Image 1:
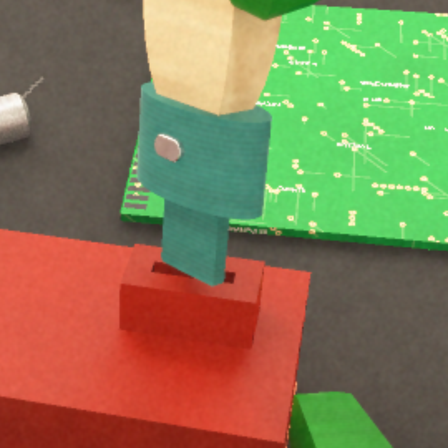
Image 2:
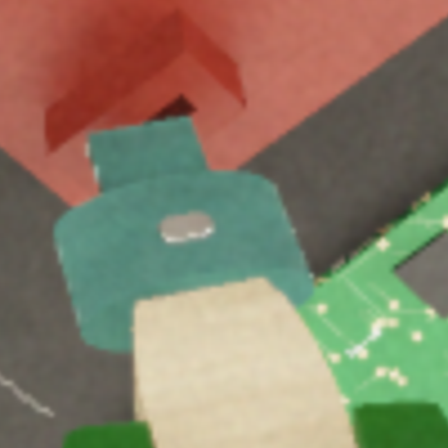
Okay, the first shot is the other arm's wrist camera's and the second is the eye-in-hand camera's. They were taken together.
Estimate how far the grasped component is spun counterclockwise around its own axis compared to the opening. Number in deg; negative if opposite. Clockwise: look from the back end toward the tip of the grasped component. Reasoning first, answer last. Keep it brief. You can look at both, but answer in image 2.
Across its tip, its midline runs from (88, 139) to (187, 122)
Matched to the opening, that would run from (100, 160) to (176, 101)
So it's rolled about 40° clockwise
Answer: -40
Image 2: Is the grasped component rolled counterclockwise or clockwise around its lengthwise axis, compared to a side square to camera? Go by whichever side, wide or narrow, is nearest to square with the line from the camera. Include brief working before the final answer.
Across its tip, its midline runs from (88, 139) to (187, 122)
Square to the camera, that would run from (89, 147) to (186, 114)
So it's rolled about 13° clockwise
Answer: Clockwise
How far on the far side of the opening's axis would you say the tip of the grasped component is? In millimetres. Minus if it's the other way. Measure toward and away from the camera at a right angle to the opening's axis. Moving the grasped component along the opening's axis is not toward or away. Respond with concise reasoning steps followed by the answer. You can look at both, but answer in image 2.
Image 2: tip at (138, 131), opening at (147, 133)
Image 1: tip at (191, 272), opening at (193, 272)
Let g be the gap along the axis, d the offset away from image 2's camera, and s the offset to the right in image 2
s ≈ -0.7 mm
In image 2 it looks -0.3 mm out along the axis: 0.59 g + 0.81 d = -0.3
In image 1 it looks -0.2 mm across the axis (right is positive): 0.67 d - 0.74 s = -0.2
Solving: g = 1.0 mm, d = -1.1 mm
Answer: -1.1
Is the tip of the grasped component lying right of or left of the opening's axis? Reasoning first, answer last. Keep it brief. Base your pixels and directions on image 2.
Tip at (138, 131), opening at (147, 133)
Gap along the axis ≈ 1.0 mm
Pushed straight in, it lands at (137, 124)
Its miss has a component of 8.6 px left
Scale that way ≈ 11.52 px/mm
Offset = 8.6 / 11.52 = 0.7 mm
Answer: Left
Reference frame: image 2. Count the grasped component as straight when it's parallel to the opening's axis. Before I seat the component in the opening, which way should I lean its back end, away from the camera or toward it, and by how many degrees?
Toward the camera, by 10 degrees.
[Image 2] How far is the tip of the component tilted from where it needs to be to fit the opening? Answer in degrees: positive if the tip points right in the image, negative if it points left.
-8°
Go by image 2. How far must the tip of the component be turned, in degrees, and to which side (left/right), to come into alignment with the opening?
8 degrees, right
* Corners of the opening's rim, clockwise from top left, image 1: (154, 261), (236, 272), (233, 283), (150, 272)
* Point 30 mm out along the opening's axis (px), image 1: (208, 37)
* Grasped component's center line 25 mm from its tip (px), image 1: (207, 60)
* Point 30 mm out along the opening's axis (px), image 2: (179, 372)
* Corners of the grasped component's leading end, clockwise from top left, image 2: (87, 133), (187, 116), (187, 129), (88, 146)
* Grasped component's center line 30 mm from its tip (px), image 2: (232, 406)
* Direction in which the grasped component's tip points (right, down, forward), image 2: [-0.27, -0.72, 0.64]
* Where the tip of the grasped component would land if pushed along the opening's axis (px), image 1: (191, 278)
